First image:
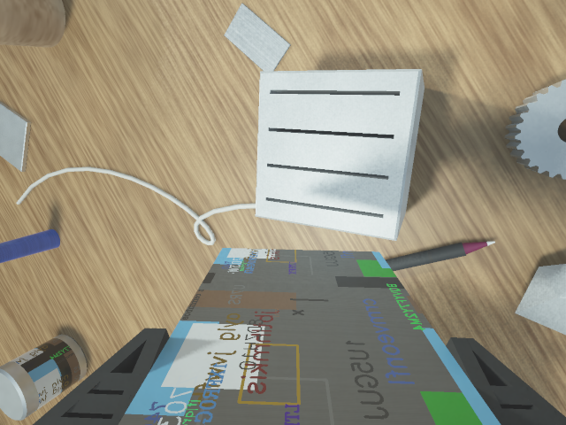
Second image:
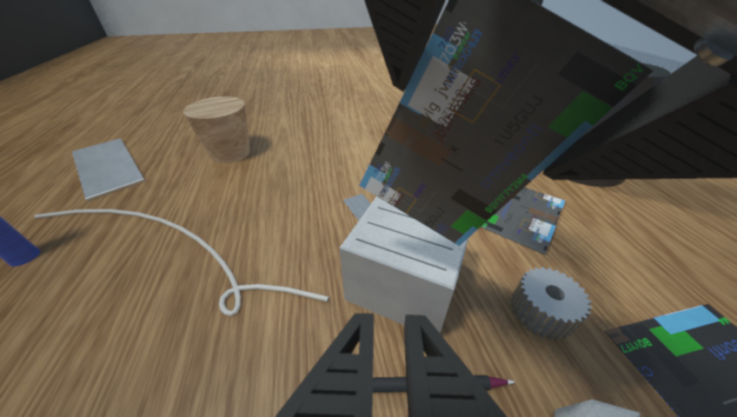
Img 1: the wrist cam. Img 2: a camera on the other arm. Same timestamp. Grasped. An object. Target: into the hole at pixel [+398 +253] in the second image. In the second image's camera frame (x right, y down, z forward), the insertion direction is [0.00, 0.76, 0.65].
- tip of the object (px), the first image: (300, 250)
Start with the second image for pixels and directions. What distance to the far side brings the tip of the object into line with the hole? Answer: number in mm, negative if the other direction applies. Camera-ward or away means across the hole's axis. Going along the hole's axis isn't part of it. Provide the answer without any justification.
8.5
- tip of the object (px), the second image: (408, 215)
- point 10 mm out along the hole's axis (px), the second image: (400, 241)
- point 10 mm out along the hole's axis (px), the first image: (313, 211)
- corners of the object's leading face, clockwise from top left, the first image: (226, 247), (375, 251), (374, 253), (226, 250)
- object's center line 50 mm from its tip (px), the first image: (306, 341)
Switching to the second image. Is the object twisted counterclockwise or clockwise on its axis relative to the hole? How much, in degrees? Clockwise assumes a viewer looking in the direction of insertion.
counterclockwise, 2 deg
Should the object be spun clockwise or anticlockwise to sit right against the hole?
clockwise
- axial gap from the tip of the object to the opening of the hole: 37.2 mm
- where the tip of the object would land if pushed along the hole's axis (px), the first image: (329, 224)
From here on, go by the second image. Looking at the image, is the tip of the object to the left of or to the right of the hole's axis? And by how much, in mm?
right, 3.0 mm
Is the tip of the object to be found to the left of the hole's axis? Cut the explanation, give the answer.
no
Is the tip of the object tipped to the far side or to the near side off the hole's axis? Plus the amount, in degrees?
far side, 6 deg
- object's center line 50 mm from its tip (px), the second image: (473, 129)
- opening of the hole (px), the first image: (320, 207)
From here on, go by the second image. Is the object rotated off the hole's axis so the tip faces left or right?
left
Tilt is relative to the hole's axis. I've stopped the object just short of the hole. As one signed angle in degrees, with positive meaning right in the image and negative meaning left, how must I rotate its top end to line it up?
-21°
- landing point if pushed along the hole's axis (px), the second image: (402, 266)
